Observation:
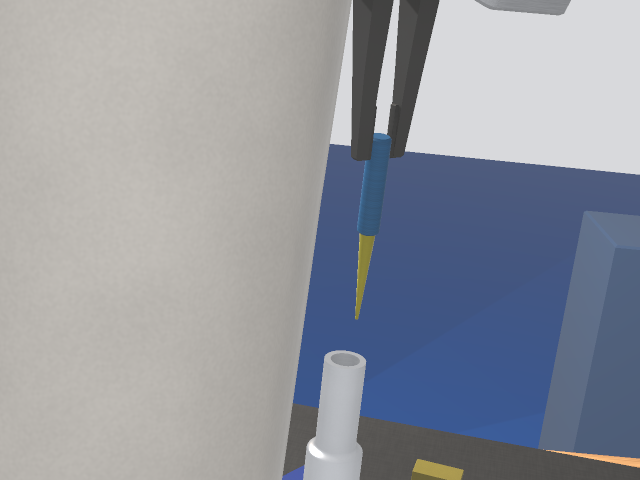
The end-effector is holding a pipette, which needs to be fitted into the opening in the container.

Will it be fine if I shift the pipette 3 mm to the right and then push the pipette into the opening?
No. That move goes the wrong way. Swing the pipette's upper end 6° away from the viewer, pivoting on its tip. Shift the pipette 3 mm to the left. Then push it straight in.
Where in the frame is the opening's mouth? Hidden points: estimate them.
(345, 359)
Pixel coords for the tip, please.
(356, 318)
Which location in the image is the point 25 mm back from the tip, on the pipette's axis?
(362, 276)
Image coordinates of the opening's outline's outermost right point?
(359, 361)
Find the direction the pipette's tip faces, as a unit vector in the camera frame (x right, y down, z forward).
[-0.10, 0.91, 0.41]
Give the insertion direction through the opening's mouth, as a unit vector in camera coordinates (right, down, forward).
[-0.10, 0.95, 0.31]
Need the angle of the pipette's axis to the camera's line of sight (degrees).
61
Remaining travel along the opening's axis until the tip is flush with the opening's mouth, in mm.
25 mm
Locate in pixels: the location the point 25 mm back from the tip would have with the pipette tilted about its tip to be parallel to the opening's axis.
(361, 274)
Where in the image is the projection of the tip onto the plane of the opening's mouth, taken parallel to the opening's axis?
(351, 362)
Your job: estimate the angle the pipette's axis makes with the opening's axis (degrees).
6
